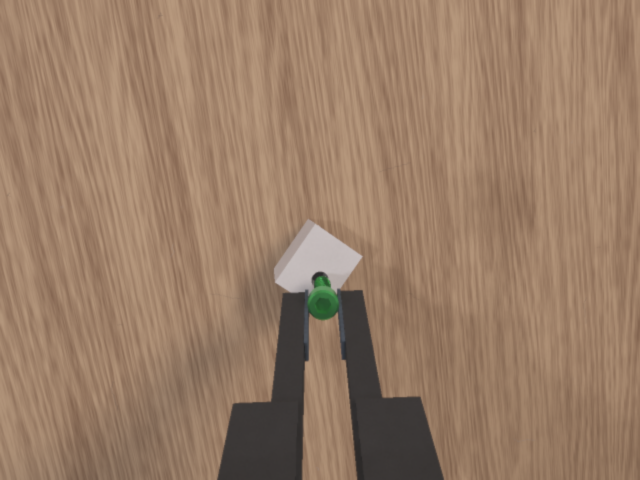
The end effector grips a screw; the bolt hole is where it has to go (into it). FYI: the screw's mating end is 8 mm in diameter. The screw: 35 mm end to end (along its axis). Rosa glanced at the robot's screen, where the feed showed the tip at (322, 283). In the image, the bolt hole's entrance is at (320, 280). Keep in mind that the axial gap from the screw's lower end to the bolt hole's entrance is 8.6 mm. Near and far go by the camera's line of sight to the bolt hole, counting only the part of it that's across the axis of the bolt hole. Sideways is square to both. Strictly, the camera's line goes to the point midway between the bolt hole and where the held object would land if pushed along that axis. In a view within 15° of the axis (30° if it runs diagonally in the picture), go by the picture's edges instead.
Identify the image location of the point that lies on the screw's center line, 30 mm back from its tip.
(323, 302)
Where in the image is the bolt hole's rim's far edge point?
(324, 287)
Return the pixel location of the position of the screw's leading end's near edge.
(318, 277)
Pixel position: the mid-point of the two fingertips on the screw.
(322, 297)
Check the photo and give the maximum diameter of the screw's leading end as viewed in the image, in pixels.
16 px
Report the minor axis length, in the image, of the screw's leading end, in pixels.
15 px
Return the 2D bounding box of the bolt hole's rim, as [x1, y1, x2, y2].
[311, 271, 328, 288]
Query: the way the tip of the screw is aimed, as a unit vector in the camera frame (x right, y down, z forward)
[0.00, -0.14, 0.99]
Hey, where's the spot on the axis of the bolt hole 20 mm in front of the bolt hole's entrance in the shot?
(325, 290)
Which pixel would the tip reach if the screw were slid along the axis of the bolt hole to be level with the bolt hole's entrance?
(320, 279)
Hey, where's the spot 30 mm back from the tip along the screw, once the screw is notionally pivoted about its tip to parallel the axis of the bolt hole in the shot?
(332, 301)
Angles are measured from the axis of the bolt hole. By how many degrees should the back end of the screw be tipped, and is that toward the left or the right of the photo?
6.7°, toward the right.
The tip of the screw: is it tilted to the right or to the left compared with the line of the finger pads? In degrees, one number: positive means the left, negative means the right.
0.0
